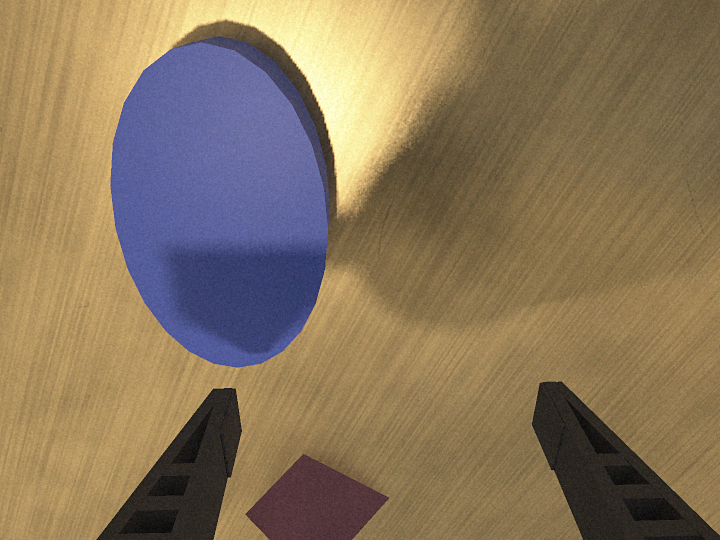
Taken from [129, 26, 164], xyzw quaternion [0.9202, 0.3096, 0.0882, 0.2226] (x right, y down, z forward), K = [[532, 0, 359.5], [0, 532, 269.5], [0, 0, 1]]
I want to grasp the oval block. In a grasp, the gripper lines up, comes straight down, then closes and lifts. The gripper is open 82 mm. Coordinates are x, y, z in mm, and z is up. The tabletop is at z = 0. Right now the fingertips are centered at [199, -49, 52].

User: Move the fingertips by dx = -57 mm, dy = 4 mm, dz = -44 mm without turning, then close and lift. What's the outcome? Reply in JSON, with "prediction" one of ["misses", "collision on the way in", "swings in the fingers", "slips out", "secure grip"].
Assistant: {"prediction": "secure grip"}

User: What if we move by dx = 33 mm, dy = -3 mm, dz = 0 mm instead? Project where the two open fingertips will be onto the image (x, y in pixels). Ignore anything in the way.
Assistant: [328, 466] and [603, 460]

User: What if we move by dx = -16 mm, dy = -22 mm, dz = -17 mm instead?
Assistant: [165, 392] and [430, 387]

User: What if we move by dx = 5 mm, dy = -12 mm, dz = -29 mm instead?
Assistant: [249, 377] and [493, 373]
